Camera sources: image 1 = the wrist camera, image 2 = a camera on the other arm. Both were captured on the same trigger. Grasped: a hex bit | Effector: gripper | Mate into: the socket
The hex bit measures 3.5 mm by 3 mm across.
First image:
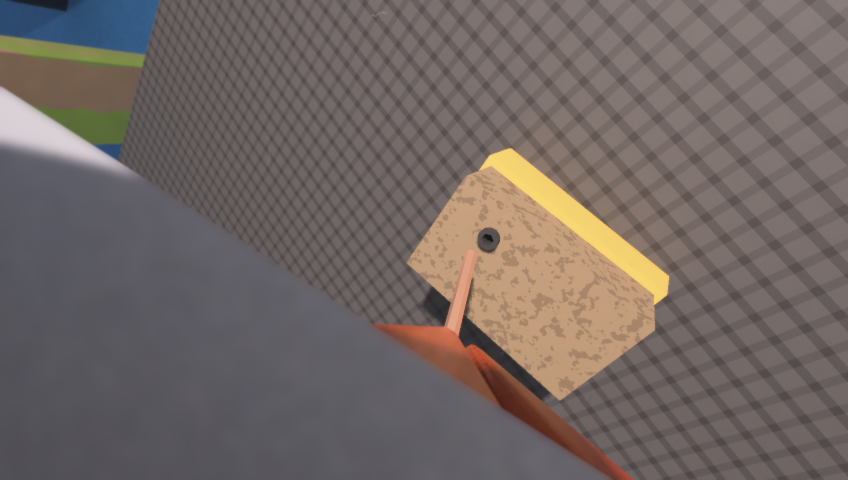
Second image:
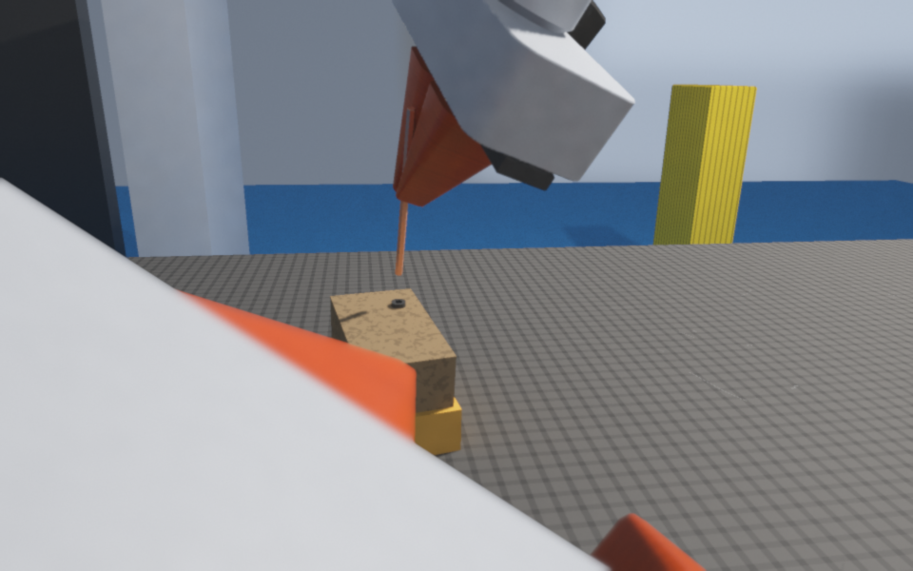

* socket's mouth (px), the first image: (487, 239)
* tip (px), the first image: (470, 254)
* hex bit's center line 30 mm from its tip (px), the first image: (452, 325)
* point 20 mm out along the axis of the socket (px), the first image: (463, 260)
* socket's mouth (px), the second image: (398, 301)
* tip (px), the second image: (398, 273)
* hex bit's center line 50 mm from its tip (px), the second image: (405, 180)
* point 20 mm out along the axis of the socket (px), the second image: (398, 262)
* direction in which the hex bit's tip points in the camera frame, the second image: [-0.12, 0.75, 0.65]
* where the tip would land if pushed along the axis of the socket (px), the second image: (398, 301)
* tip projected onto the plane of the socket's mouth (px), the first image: (487, 239)
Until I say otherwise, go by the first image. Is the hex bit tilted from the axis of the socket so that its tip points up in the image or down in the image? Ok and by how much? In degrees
up, 11°
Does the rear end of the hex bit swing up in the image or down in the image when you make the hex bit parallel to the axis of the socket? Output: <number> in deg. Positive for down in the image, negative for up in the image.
-11
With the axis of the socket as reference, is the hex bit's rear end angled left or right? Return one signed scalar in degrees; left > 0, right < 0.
-14
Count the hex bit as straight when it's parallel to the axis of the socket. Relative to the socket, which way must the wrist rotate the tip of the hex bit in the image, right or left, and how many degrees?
Right, 14 degrees
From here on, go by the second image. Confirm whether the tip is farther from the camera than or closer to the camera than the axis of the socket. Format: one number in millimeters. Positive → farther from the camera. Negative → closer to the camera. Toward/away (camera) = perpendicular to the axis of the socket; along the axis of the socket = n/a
0
